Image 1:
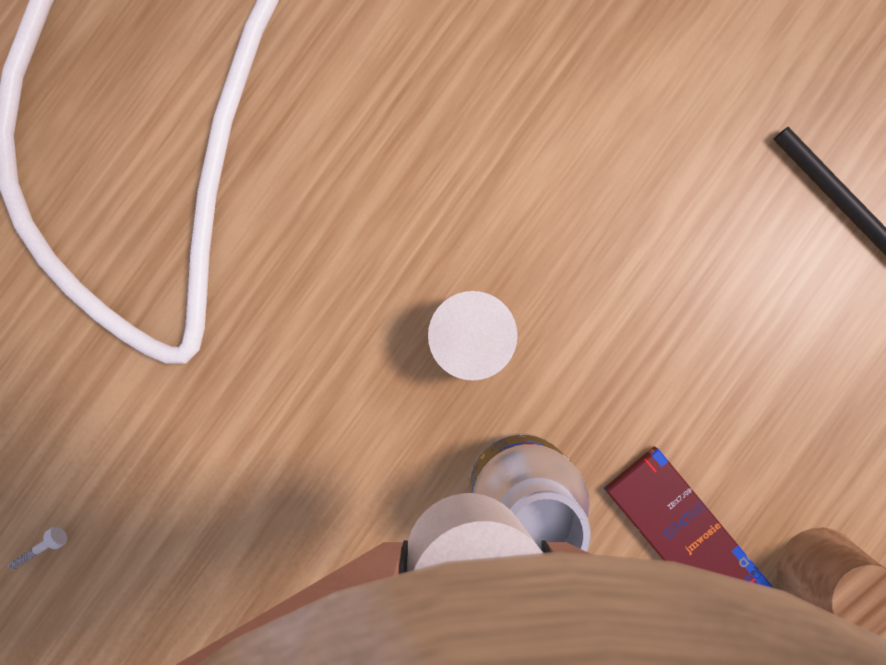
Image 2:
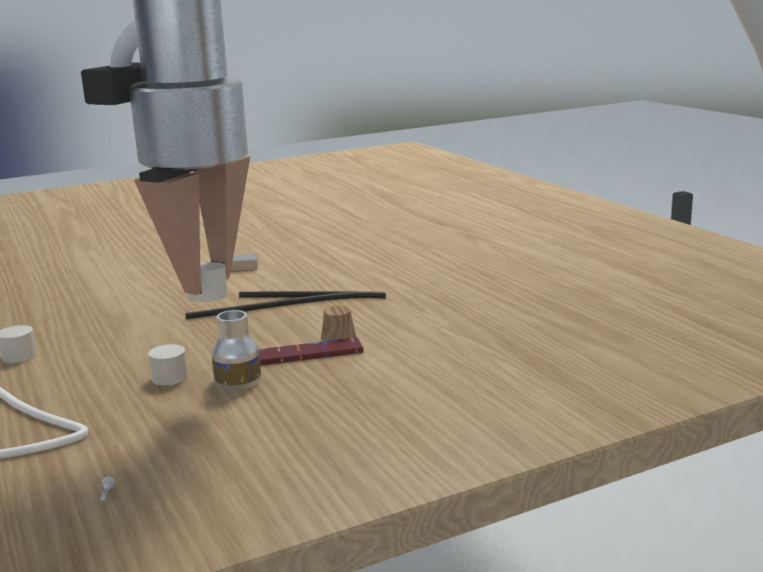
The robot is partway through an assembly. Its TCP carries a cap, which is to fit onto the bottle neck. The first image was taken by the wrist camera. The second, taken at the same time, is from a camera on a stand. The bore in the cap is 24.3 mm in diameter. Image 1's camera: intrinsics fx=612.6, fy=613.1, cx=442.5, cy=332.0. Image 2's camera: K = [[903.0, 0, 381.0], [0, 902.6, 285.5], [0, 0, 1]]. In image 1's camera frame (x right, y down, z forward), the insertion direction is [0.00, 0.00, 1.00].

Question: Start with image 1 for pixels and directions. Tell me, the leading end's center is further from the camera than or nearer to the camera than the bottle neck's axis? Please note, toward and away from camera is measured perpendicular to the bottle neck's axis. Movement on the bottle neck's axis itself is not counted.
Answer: Nearer

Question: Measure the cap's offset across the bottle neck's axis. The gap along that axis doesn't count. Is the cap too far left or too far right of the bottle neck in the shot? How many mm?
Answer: Left, 19.8 mm

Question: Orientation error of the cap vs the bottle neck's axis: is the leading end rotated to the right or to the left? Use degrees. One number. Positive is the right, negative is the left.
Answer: -5
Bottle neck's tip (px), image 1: [546, 535]
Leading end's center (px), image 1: [467, 555]
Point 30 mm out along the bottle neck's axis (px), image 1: [570, 581]
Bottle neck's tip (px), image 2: [231, 315]
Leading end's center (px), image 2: [207, 296]
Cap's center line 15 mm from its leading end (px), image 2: [206, 276]
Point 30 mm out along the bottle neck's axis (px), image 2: [227, 278]
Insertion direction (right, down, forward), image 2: [0.04, 0.94, 0.33]
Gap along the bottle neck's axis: 0.0222 m
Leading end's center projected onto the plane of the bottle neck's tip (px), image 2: [210, 324]
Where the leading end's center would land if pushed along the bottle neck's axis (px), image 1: [464, 524]

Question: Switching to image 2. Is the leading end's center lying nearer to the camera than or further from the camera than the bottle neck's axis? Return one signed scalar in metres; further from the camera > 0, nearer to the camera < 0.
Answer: -0.0152

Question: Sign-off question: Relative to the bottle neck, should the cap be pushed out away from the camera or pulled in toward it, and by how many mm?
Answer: Out away from the camera, 15.2 mm

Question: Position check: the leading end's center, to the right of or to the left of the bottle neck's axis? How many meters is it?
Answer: 0.0159 m left

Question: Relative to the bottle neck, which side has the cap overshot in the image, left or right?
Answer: Left
